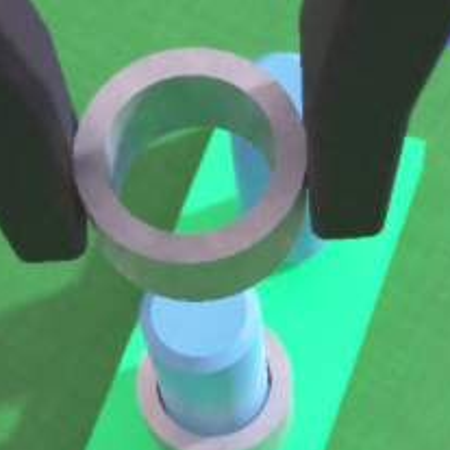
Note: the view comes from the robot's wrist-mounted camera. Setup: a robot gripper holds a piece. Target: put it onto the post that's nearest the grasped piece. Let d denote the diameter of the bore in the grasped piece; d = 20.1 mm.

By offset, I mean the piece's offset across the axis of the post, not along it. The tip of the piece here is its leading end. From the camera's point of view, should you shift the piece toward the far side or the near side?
The far side
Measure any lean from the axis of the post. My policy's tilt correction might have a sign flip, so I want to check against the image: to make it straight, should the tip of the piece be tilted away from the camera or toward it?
The tip should be tilted toward the camera.
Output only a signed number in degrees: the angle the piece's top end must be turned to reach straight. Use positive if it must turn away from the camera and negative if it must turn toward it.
4
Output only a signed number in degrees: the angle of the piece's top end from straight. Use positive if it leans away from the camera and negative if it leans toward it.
-4
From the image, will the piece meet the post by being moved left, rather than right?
Yes
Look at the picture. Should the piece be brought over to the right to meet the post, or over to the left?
left
